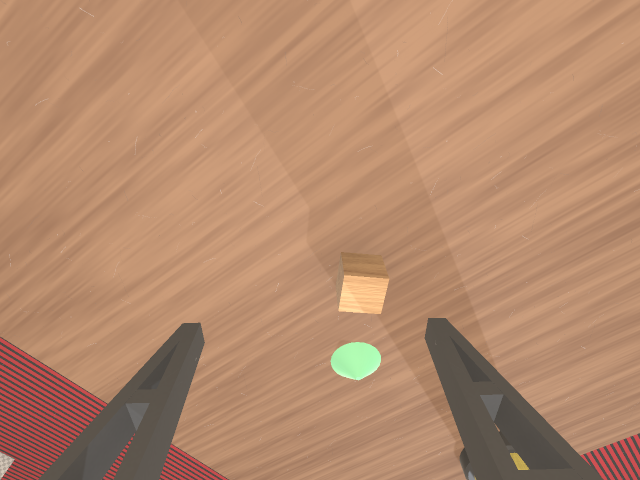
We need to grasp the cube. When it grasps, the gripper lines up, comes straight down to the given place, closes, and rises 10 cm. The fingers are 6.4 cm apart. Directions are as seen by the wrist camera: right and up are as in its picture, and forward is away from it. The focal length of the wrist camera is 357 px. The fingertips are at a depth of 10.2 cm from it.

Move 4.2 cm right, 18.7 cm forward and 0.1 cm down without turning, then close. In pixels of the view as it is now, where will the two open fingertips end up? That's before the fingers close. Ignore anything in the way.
(331, 274) and (409, 273)

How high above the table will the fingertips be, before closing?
1.3 cm

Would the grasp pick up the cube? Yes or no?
Yes
